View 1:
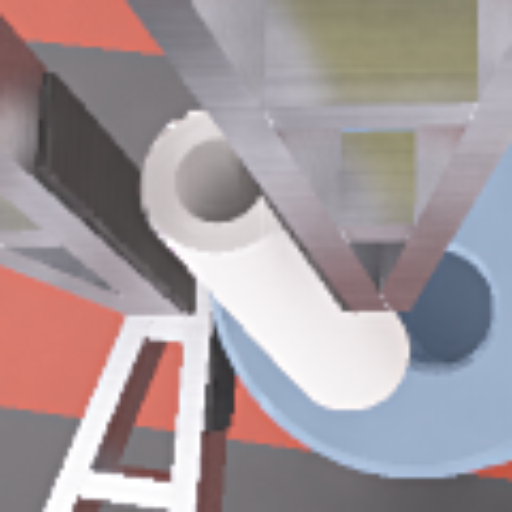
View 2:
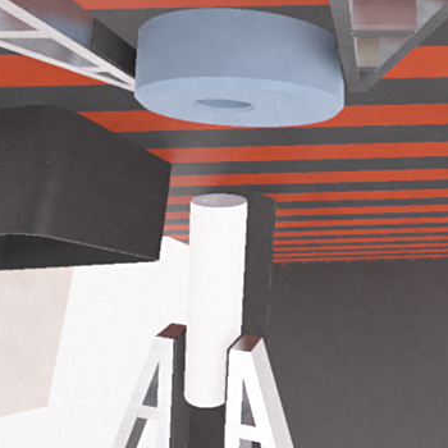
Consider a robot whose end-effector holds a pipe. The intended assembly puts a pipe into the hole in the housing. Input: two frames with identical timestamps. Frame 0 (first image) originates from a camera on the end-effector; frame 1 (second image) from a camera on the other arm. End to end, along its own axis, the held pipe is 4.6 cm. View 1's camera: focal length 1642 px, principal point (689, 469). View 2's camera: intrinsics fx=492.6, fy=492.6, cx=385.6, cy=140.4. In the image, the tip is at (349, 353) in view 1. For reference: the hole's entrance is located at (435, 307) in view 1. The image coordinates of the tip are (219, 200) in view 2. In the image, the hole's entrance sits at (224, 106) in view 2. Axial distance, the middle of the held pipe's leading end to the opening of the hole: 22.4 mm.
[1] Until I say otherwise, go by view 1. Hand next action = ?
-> Swing the pipe's tail end 16° toward the bottom of the picture and 6° further from the camera, pivoting on its tip. Move the pipe 0.005 m toward the top of the picture and 0.002 m nearer to the camera. Then slide it straight in.
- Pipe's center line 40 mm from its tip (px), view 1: (240, 208)
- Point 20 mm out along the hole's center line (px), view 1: (378, 300)
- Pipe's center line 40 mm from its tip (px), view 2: (212, 368)
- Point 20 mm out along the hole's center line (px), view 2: (220, 190)
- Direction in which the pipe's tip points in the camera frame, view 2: [0.08, -0.99, -0.13]
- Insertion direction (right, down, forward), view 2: [-0.01, -0.99, 0.15]
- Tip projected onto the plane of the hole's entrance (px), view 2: (223, 101)
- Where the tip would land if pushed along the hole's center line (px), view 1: (416, 354)
